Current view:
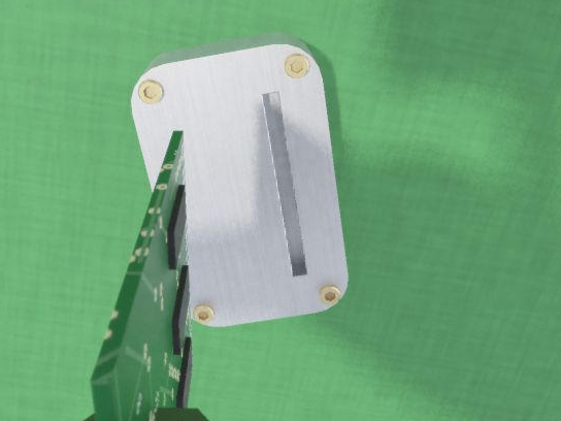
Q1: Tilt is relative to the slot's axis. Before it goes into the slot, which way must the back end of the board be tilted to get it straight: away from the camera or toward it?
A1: The back end must be tilted 2° toward the camera.
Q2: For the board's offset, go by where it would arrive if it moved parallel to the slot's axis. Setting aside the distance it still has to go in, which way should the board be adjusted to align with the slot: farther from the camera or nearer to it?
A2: Farther
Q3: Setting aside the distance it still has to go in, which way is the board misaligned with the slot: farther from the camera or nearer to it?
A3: Nearer
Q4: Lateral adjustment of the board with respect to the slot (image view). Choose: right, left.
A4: Right
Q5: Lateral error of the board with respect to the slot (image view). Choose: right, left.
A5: Left
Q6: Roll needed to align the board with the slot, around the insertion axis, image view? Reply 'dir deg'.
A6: ccw 10
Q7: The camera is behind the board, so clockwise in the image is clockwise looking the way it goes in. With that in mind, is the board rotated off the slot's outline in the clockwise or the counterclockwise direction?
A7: It's rotated off in the clockwise direction.
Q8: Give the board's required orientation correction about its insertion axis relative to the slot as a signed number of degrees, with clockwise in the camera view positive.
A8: -10°
